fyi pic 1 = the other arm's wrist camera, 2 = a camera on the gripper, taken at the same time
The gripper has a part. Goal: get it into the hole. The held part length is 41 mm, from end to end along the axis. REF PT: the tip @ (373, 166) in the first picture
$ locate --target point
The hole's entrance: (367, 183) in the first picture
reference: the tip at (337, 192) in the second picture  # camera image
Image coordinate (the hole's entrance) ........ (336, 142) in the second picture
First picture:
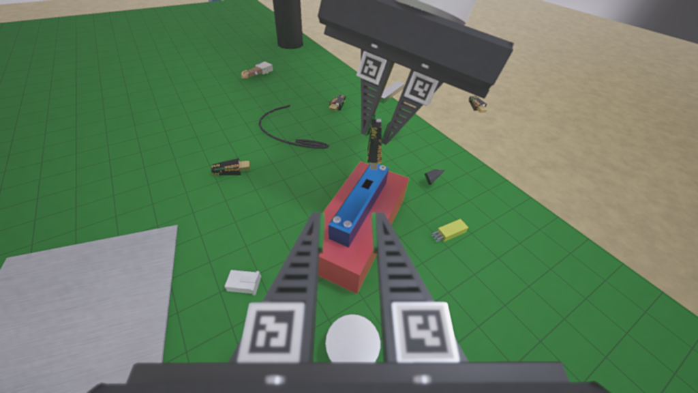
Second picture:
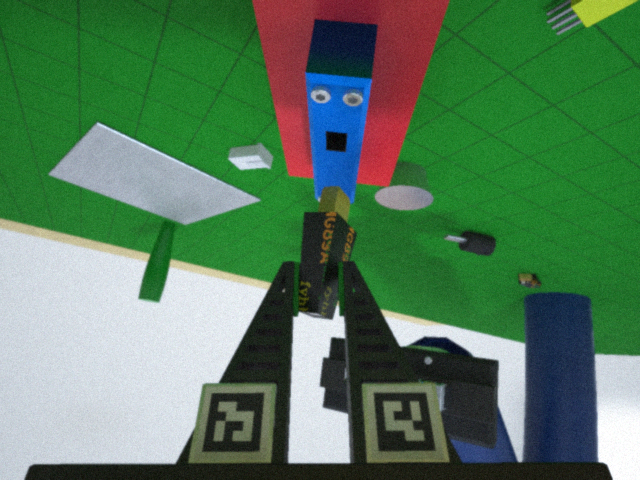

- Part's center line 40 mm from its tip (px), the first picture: (376, 123)
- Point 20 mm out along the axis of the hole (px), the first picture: (369, 166)
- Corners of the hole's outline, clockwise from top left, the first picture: (366, 178), (373, 181), (368, 189), (361, 186)
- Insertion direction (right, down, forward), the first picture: [-0.04, 0.68, 0.73]
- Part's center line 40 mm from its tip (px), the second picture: (315, 313)
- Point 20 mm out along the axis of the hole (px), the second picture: (329, 194)
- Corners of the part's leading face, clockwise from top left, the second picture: (324, 186), (338, 185), (349, 198), (335, 198)
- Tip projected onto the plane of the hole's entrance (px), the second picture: (344, 139)
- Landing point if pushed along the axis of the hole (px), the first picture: (371, 183)

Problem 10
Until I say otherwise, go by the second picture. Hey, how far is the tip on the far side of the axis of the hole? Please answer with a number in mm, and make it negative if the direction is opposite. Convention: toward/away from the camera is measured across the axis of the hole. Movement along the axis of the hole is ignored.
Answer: -2.3

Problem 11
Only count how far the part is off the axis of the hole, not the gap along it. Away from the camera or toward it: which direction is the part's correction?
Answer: Away from the camera.

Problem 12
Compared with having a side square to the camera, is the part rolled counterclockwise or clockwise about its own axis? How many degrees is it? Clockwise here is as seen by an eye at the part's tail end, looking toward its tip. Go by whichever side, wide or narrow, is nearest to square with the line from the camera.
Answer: Counterclockwise, 27°

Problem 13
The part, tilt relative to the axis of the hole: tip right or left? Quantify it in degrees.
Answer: Right, 2°

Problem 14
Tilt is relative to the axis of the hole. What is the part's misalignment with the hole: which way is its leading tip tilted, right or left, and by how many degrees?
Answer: Right, 2 degrees

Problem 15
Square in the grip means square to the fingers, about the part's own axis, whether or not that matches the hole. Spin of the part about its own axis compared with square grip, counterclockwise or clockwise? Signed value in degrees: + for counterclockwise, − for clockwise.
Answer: +25

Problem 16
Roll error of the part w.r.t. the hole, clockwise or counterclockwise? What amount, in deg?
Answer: Counterclockwise, 24°

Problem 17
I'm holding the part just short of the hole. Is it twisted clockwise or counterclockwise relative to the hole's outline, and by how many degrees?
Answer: Counterclockwise, 24 degrees.
